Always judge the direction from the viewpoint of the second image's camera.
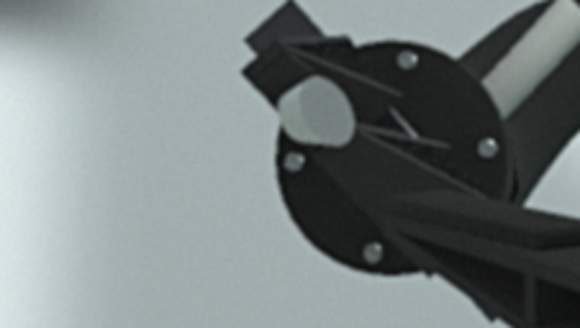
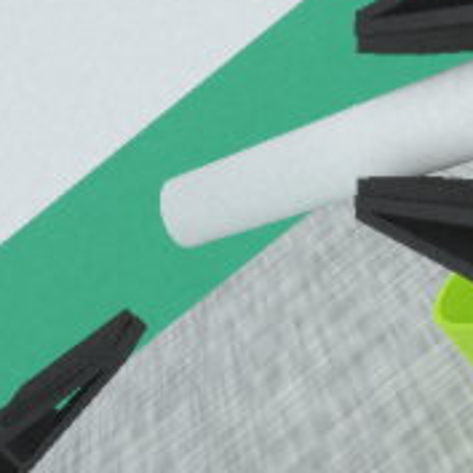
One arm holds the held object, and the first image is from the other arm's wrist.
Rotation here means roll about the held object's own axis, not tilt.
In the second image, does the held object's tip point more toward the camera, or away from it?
Away

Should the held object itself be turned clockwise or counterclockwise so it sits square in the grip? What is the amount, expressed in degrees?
Clockwise, 11 degrees

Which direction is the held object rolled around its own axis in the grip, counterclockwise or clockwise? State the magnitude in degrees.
Counterclockwise, 11 degrees
